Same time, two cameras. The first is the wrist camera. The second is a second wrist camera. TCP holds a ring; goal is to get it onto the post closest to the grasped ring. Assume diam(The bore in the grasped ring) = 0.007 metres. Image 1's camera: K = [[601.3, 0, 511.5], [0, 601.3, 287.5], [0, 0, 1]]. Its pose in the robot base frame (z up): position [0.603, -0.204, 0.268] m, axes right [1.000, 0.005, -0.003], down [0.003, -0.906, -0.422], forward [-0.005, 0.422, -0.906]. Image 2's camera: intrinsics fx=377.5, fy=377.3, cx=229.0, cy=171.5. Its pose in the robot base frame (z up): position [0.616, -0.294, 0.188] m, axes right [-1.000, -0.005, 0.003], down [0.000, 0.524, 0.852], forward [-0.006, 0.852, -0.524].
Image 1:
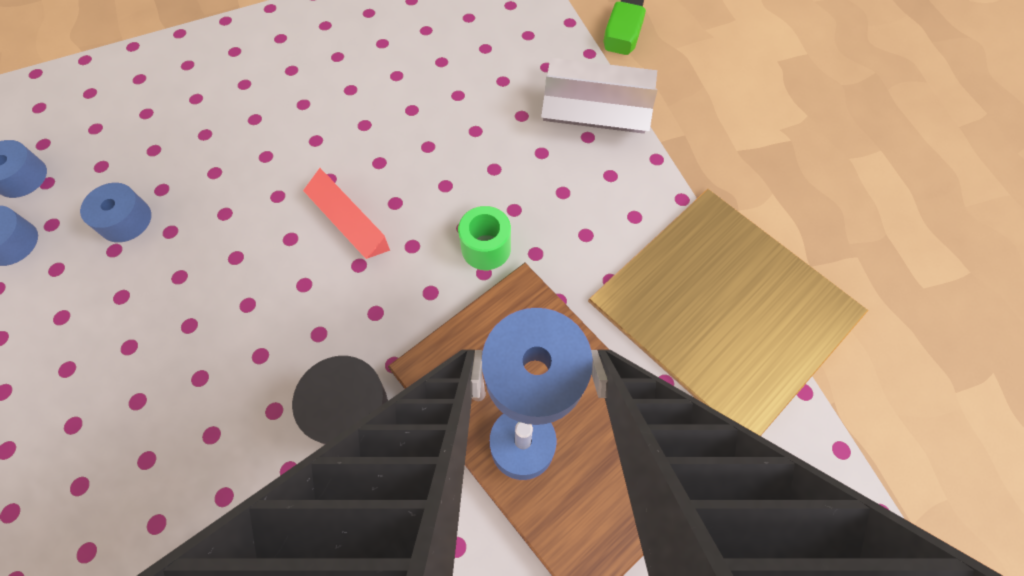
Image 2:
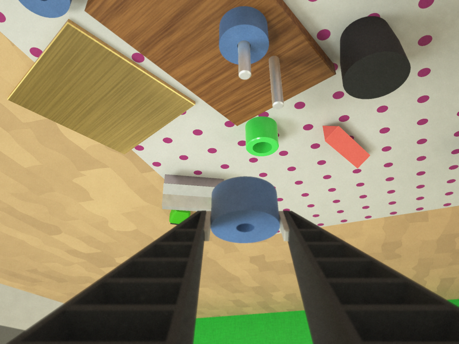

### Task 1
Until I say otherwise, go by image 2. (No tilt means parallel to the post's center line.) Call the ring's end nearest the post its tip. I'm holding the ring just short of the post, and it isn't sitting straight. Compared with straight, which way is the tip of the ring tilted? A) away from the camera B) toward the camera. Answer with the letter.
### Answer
A
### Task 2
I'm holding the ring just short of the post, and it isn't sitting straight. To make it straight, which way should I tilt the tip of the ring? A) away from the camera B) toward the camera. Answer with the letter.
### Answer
B
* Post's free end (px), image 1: [523, 428]
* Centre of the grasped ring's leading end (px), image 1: [535, 373]
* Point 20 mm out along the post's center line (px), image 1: [524, 416]
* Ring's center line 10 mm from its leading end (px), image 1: [536, 365]
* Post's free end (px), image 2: [244, 75]
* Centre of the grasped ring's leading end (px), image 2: [244, 194]
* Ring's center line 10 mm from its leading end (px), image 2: [244, 216]
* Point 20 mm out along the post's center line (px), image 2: [245, 106]
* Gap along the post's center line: 67 mm
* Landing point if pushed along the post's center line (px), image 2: [240, 76]
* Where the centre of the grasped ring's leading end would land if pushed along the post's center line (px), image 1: [529, 427]
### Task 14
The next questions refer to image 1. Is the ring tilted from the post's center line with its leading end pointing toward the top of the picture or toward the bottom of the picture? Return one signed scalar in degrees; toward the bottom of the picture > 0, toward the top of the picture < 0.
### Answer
-5
